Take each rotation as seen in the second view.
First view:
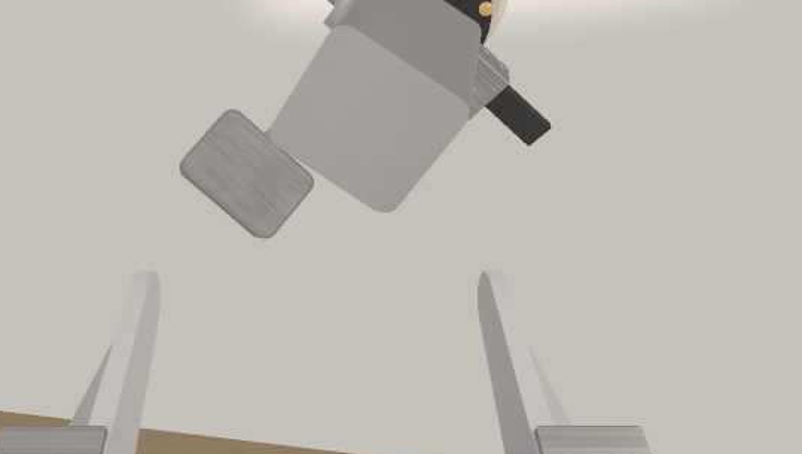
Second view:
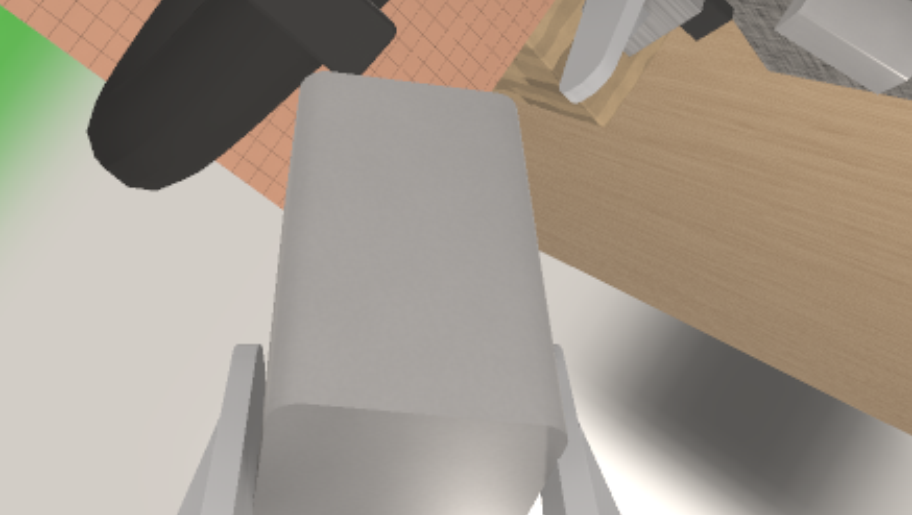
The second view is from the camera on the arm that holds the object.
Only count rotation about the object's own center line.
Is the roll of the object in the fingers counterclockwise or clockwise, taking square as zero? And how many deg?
clockwise, 9°
